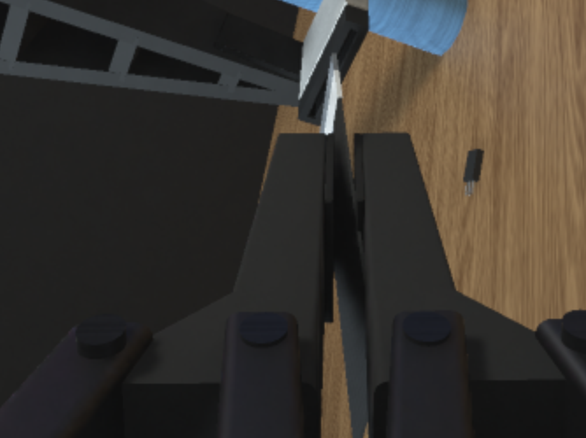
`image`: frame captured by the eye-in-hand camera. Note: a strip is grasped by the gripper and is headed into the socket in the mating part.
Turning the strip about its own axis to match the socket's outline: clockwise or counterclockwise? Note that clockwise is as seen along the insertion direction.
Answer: Clockwise

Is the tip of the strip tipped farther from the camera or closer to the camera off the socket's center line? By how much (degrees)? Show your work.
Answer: If it were straight, the strip would be seen about 39° from end-on
It's seen about 45° from end-on
Its tail end leans 45 - 39 = 6° farther from the camera, so its tip points closer to the camera
Answer: 6° closer

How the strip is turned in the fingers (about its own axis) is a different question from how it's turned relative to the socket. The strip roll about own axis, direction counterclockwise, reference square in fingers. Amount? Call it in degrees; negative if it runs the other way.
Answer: -7

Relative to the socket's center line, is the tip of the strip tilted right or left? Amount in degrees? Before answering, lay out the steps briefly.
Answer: Tip at [327, 96]
50 mm back along its center line: [363, 386]
If it were straight, that would be at [319, 365]
The difference has a component of 44.7 px right
At about 8.37 px/mm, that's 44.7 / 8.37 = 5.3 mm
Its tail end leans asin(5.3 / 50) = 6° that way, so its tip points left
Answer: 6° left

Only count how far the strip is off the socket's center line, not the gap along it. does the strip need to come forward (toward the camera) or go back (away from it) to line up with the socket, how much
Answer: forward, 2.1 mm

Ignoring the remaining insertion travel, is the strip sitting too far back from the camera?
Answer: Yes.
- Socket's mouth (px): [332, 75]
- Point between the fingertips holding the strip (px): [344, 187]
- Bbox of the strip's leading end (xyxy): [319, 53, 336, 135]
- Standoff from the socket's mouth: 3.0 mm
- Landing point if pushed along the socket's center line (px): [327, 85]
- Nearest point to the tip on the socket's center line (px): [332, 86]
